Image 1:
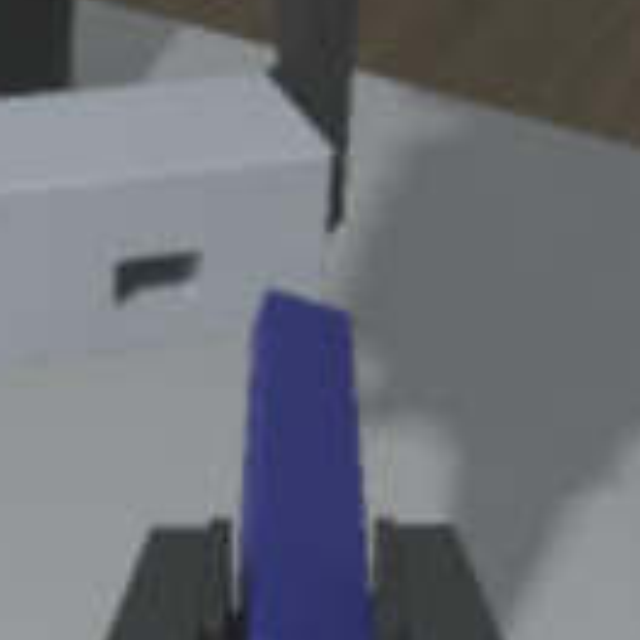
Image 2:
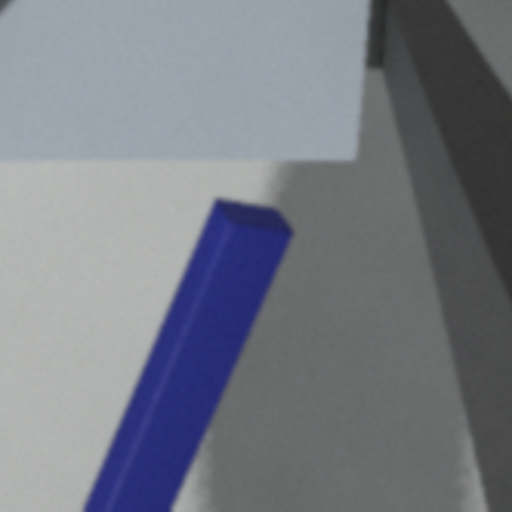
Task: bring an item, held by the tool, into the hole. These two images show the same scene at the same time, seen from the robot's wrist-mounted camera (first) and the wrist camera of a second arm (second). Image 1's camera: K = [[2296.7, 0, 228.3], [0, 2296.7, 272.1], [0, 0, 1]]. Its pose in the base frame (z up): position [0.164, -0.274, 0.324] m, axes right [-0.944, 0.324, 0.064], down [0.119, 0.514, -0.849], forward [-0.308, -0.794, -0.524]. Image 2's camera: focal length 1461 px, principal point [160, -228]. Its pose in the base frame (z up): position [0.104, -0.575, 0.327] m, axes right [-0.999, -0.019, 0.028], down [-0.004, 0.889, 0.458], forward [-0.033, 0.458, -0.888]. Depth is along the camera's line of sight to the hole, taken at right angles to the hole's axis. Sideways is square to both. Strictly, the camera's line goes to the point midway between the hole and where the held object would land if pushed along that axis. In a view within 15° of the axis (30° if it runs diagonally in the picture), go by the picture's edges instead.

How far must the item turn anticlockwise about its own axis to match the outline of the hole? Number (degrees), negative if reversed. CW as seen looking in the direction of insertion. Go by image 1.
17
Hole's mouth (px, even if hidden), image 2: [172, 90]
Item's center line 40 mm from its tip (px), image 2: [131, 500]
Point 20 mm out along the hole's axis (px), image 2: [169, 229]
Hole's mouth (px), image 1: [158, 280]
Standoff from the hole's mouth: 0.0159 m
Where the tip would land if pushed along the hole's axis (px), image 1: [247, 251]
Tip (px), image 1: [301, 323]

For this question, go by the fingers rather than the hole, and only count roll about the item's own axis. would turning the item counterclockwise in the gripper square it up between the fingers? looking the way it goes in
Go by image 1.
yes

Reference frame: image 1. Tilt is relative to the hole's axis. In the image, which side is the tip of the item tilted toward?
Right
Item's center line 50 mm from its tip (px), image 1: [302, 511]
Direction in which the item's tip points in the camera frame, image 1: [0.03, -0.28, 0.96]
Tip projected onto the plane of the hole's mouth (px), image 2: [261, 101]

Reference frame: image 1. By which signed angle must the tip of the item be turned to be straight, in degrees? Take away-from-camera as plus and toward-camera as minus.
-22°
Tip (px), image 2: [255, 214]
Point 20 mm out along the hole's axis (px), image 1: [220, 375]
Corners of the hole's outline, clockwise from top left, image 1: [114, 260], [203, 249], [201, 299], [113, 310]

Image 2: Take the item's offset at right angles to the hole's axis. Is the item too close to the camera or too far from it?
Too close

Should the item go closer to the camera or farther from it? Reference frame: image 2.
Farther
